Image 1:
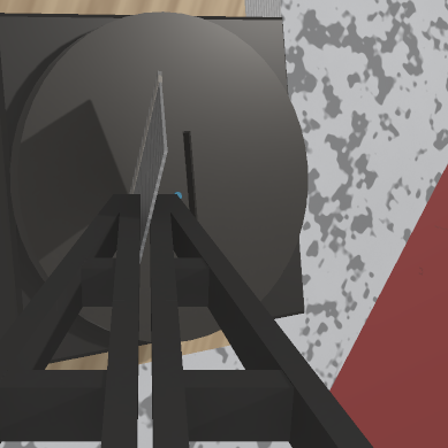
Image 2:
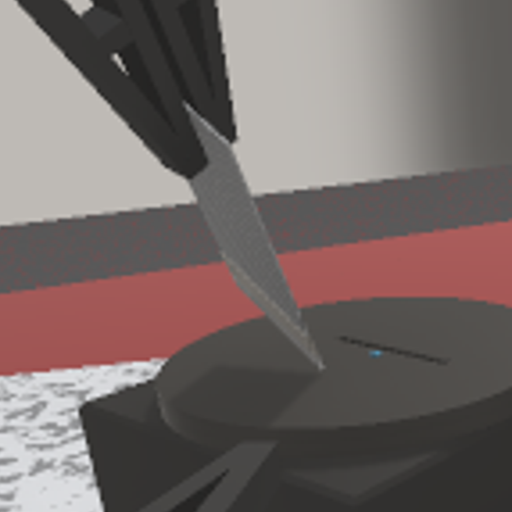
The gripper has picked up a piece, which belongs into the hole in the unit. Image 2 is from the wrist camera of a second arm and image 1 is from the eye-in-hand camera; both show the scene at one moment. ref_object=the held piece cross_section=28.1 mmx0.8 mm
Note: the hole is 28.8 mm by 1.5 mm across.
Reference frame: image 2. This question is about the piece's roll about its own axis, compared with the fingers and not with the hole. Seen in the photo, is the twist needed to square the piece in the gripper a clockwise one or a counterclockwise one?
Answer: It's a counterclockwise twist.
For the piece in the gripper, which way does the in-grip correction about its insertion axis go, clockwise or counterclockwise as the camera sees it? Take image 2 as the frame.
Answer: counterclockwise
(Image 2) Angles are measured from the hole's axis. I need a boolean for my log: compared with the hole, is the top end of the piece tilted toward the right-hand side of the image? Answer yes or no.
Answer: no
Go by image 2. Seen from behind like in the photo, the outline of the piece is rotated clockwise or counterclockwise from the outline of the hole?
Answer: clockwise
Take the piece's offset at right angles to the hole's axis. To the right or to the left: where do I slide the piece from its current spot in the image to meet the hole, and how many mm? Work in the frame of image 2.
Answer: To the right, 20.0 mm
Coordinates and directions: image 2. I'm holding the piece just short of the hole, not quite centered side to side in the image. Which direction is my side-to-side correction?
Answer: Rightward.
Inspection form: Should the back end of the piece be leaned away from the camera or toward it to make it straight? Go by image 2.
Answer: The back end should be leaned 33° away from the camera.
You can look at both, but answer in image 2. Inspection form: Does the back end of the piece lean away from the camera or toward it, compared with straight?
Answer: The back end leans 33° toward the camera.
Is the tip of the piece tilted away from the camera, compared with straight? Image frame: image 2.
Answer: Yes
